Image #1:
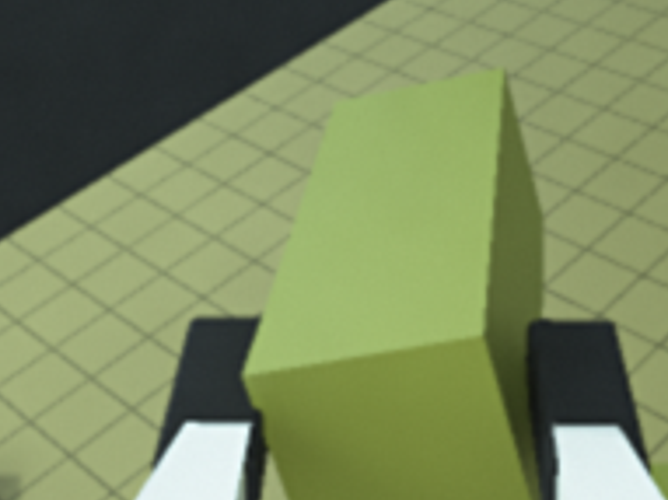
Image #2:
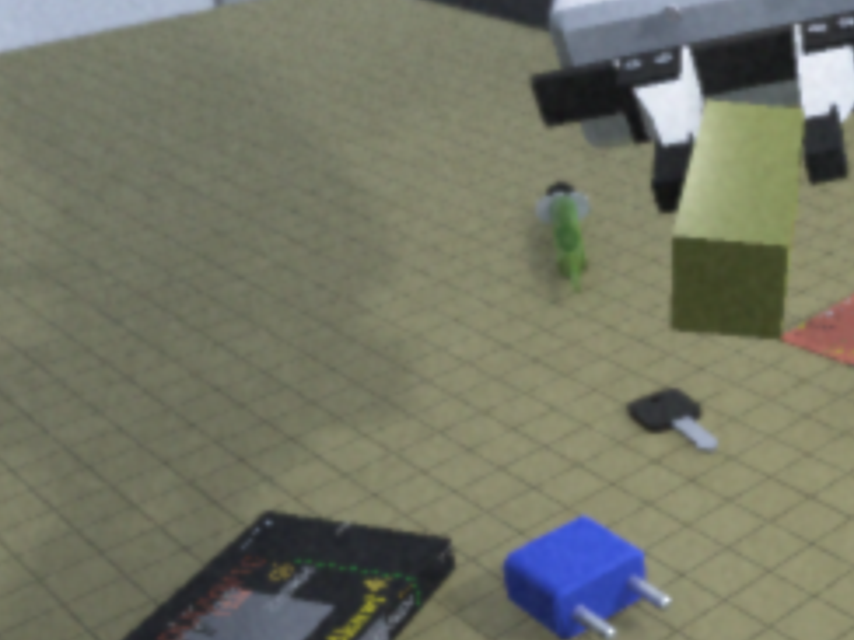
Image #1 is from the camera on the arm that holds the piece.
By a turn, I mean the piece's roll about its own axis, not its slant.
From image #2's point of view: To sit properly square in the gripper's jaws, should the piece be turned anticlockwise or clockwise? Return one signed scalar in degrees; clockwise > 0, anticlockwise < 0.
-15.4

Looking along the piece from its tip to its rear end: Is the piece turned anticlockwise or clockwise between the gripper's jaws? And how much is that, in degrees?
15.4° clockwise

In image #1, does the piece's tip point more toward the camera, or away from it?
Away
